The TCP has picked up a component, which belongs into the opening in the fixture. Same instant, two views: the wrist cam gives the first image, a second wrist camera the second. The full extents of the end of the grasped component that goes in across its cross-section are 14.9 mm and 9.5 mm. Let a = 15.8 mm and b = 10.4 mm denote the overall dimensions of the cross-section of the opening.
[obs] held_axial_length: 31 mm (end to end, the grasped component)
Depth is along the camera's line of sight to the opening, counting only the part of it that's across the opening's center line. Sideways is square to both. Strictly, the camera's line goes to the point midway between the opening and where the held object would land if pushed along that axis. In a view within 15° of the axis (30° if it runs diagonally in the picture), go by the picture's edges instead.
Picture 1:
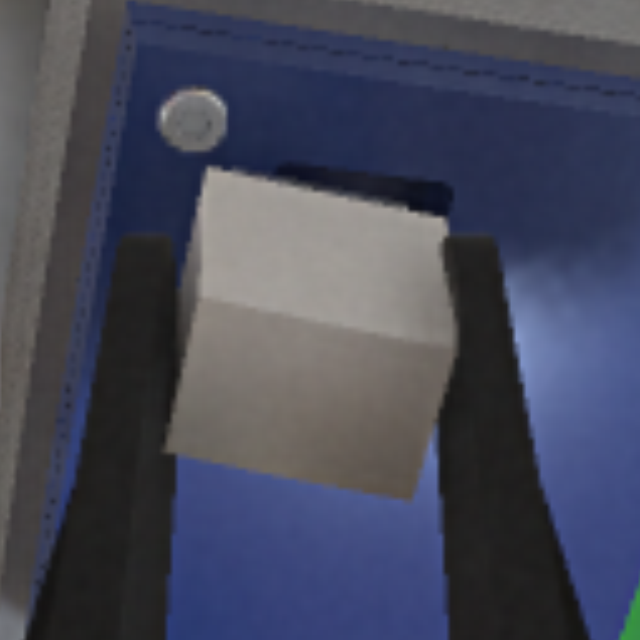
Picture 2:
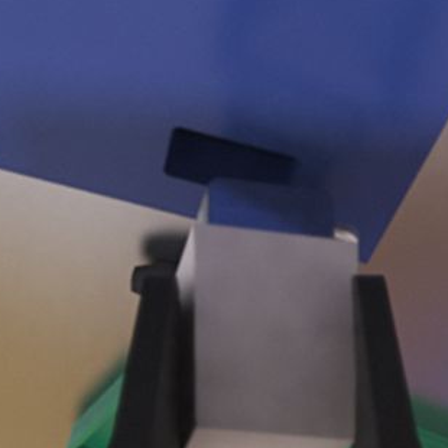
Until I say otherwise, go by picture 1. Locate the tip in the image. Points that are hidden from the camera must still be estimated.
(308, 236)

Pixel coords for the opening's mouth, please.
(355, 229)

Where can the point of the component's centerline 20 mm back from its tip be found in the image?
(308, 334)

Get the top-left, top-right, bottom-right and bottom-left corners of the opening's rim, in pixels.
(276, 160), (456, 184), (429, 294), (253, 274)

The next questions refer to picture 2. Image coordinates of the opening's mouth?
(230, 167)

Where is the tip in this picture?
(264, 204)

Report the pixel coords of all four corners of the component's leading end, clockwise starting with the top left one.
(212, 176), (331, 191), (311, 230), (199, 216)

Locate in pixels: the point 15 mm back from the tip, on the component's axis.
(264, 317)

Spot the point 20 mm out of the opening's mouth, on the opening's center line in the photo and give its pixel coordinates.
(197, 309)

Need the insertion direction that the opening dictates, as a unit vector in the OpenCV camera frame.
[0.17, -0.83, 0.54]

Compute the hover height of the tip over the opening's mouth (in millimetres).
3.8

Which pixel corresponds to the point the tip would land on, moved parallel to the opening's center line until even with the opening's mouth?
(269, 178)

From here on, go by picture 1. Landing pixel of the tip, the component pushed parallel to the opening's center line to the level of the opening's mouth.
(300, 219)

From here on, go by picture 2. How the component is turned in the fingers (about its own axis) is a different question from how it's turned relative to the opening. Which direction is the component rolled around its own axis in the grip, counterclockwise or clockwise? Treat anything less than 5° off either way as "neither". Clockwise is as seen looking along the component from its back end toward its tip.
clockwise

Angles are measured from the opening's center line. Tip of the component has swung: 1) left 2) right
1

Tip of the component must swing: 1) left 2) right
2

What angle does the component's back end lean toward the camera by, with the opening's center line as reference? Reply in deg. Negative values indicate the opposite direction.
-1

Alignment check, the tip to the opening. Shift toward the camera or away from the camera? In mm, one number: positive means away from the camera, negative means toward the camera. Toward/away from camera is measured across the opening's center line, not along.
-0.6
